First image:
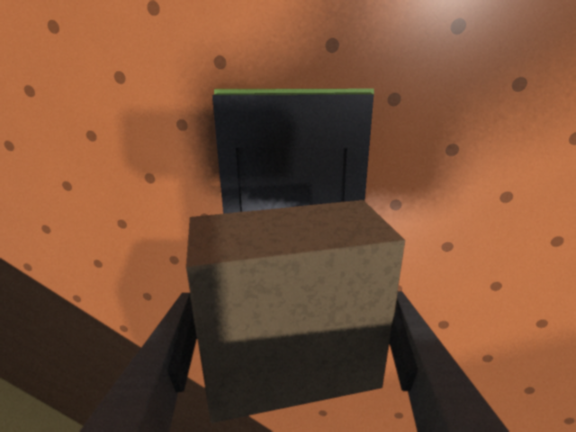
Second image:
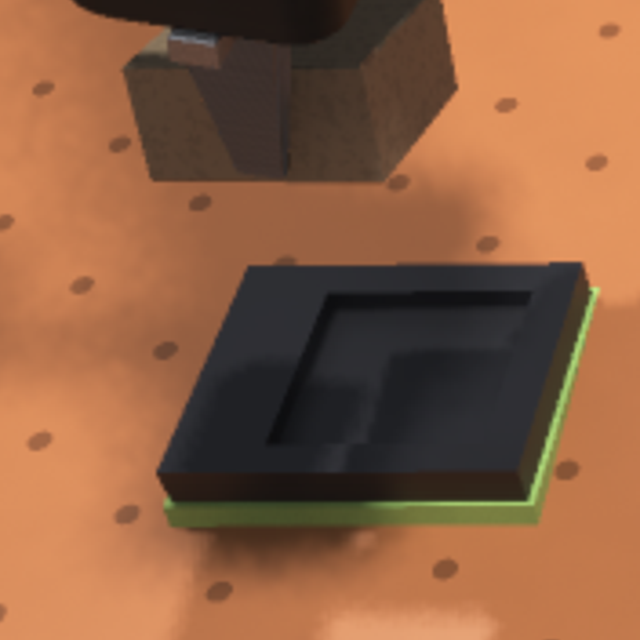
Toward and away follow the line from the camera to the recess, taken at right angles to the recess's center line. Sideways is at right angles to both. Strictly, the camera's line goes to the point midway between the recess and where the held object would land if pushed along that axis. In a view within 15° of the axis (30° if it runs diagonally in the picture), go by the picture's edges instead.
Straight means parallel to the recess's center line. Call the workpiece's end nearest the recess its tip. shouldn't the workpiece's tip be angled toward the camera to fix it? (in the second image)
no
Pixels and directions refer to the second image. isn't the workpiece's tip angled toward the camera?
yes
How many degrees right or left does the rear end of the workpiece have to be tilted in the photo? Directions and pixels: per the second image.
9° left.
